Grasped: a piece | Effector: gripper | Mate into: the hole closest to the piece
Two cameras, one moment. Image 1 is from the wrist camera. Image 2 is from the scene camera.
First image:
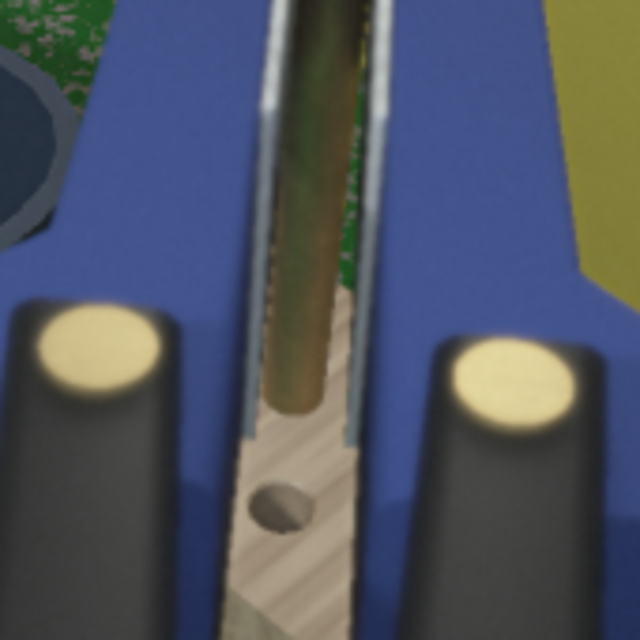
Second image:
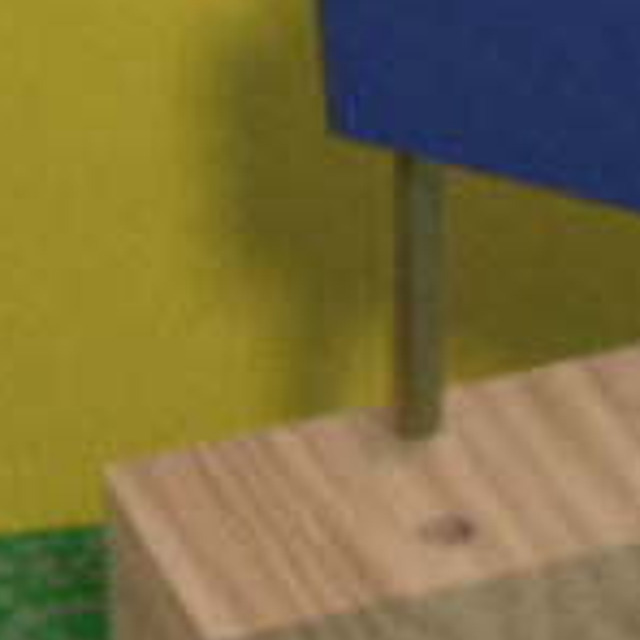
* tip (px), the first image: x=293, y=392
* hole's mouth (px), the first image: x=281, y=506
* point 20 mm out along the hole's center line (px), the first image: x=298, y=300
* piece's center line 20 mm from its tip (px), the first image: x=313, y=185
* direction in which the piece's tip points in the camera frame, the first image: [-0.06, 0.82, 0.57]
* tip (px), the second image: x=415, y=426
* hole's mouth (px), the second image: x=446, y=529
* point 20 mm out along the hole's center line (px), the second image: x=435, y=314
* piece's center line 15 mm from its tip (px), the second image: x=415, y=264
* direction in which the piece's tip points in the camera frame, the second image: [-0.09, 0.89, 0.46]
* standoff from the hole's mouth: 9 mm
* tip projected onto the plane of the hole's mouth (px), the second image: x=420, y=521
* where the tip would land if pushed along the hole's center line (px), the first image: x=285, y=480

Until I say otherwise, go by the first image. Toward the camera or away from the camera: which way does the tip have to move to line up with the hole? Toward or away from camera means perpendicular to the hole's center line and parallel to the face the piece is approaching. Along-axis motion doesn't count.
toward

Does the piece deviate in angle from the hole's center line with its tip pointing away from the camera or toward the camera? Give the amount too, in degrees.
away, 2.7°

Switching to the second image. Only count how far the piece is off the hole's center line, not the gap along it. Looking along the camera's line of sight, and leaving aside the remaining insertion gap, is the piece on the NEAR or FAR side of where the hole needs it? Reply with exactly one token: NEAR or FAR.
FAR
